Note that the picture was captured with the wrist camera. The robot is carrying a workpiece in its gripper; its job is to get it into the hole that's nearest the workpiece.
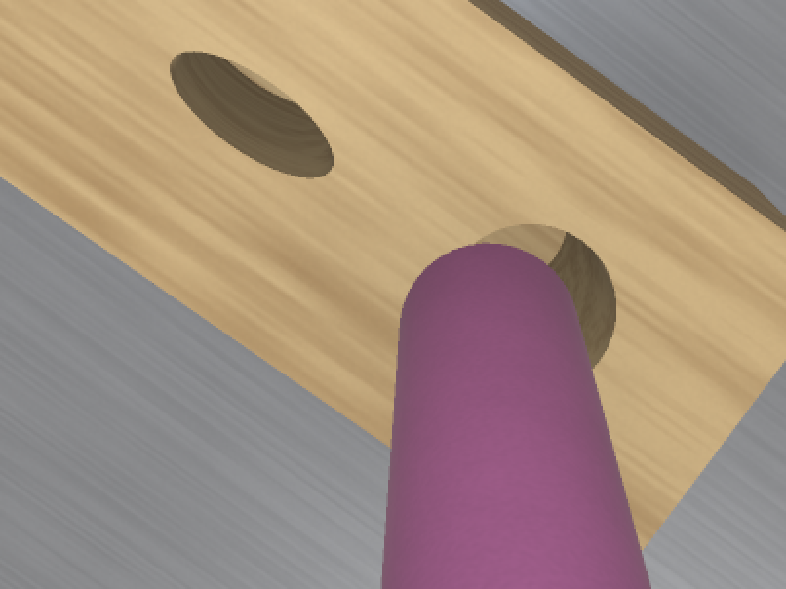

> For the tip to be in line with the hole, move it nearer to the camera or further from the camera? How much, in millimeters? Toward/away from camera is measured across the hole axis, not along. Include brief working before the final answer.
Tip at (488, 331), hole at (528, 311)
Gap along the axis ≈ 7.1 mm
Pushed straight in, it lands at (483, 311)
Its miss has a component of 13.8 px nearer to the camera
Scale that way ≈ 6.5 px/mm
Offset = 13.8 / 6.5 = 2.1 mm
Answer: Further, 2.1 mm
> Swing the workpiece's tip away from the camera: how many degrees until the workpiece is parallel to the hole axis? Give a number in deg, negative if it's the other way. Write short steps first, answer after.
If it were straight, the workpiece would be seen about 24° from end-on
It's seen about 23° from end-on
Its back end leans 24 - 23 = 1° nearer to the camera, so its tip points further from the camera
Answer: -1
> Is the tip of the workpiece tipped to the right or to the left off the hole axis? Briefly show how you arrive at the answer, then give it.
Tip at (488, 331)
50 mm back along its center line: (507, 526)
If it were straight, that would be at (542, 531)
The difference has a component of 31.3 px to the left
At about 9.48 px/mm, that's 31.3 / 9.48 = 3.3 mm
Its back end leans asin(3.3 / 50) = 4° that way, so its tip points to the right
Answer: Right
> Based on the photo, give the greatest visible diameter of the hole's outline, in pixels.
178 px
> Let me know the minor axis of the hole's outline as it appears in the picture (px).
172 px
